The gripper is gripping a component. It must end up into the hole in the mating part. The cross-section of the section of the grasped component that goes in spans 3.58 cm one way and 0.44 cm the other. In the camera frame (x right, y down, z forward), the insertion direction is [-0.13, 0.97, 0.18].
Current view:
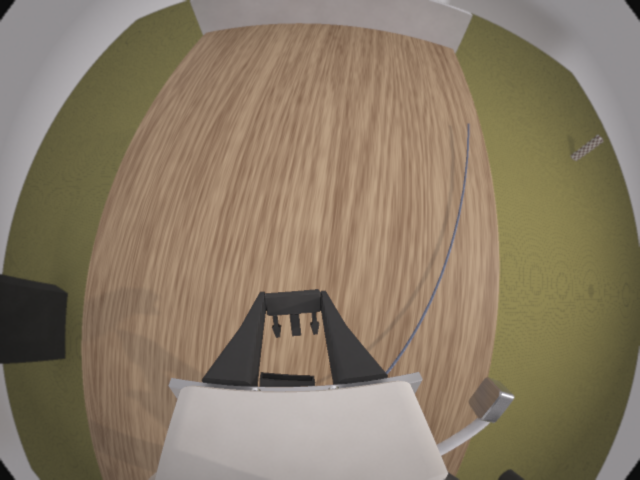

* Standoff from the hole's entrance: 23 mm
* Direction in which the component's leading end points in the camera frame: [0.05, 0.98, 0.20]
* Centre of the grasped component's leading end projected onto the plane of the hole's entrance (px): (294, 357)
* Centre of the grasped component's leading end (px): (296, 334)
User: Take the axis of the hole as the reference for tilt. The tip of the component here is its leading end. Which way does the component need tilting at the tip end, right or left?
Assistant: Left
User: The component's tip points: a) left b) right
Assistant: b
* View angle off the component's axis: 57°
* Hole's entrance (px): (287, 377)
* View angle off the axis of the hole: 46°
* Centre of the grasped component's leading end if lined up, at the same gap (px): (289, 354)
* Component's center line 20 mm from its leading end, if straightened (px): (299, 312)
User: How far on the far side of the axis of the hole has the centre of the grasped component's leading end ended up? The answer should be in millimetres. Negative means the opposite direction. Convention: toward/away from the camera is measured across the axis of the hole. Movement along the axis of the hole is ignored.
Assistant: +25
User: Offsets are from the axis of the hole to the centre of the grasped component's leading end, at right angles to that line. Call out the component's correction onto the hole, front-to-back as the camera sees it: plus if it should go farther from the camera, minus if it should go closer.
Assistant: -25 mm
